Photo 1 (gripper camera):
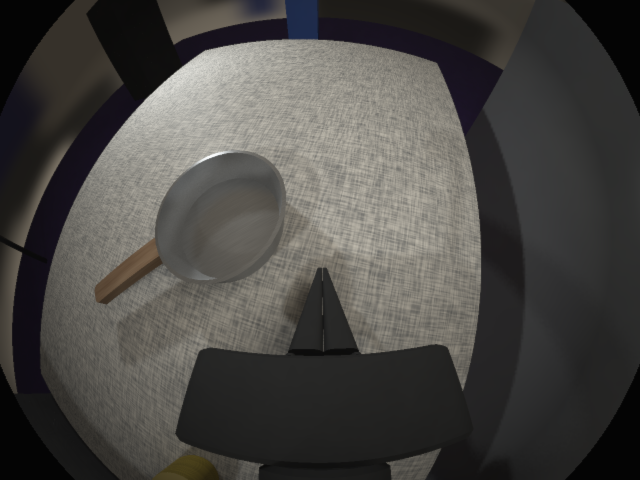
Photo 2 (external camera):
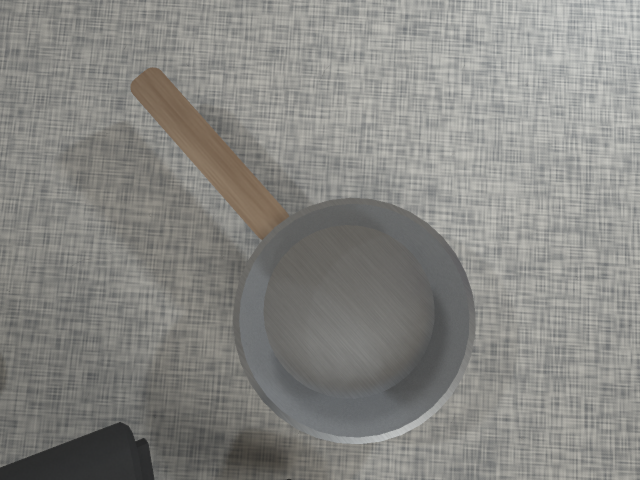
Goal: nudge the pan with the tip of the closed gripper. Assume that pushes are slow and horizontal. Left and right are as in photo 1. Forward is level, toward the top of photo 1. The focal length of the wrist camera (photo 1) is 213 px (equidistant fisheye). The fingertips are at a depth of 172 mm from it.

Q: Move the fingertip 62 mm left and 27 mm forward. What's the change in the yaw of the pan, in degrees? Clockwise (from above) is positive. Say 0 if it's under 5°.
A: 0

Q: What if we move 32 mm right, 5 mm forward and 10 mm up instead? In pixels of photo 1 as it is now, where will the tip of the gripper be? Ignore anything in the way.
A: (362, 264)

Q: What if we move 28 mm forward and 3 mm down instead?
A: (322, 243)
